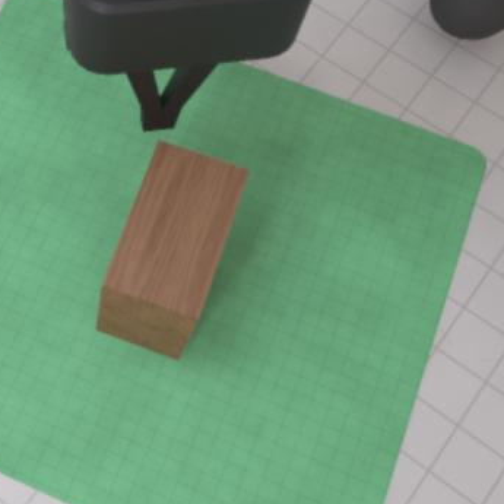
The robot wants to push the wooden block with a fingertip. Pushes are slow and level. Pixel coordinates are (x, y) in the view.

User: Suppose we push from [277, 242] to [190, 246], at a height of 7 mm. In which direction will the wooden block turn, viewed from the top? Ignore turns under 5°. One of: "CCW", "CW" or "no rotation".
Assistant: CCW

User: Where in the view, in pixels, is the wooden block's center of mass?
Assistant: [169, 253]
